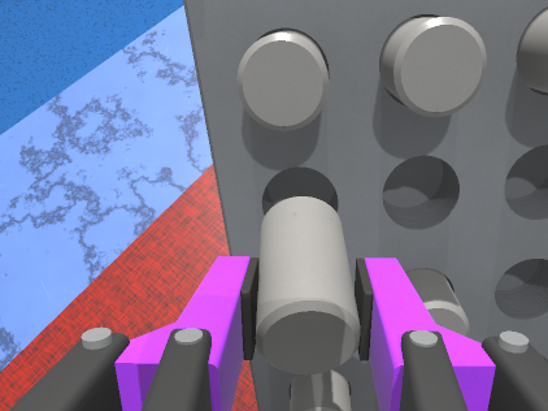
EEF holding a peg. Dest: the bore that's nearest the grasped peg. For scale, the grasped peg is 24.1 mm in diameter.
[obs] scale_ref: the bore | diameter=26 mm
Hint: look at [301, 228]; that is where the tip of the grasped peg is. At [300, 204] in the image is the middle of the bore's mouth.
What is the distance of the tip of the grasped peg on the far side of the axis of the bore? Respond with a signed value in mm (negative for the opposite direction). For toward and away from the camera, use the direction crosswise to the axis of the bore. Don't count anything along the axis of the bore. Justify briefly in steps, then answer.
Leading end at [301, 228], bore at [300, 204]
Gap along the axis ≈ 22.4 mm
Pushed straight in, it lands at [302, 204]
Its miss has a component of 0.6 px toward the camera
Scale that way ≈ 2.8 px/mm
Offset = 0.6 / 2.8 = 0.2 mm
Final answer: -0.2
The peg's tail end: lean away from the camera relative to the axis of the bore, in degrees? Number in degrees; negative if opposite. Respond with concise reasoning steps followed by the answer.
If it were straight, the peg would be seen about 22° from end-on
It's seen about 34° from end-on
Its tail end leans 34 - 22 = 12° away from the camera, so its leading end points toward the camera
Final answer: +12
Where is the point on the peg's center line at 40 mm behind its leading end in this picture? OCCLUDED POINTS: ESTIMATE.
[307, 323]
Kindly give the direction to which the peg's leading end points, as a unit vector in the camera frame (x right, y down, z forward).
[-0.06, -0.62, 0.78]
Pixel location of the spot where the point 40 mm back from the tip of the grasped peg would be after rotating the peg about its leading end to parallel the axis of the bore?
[298, 295]
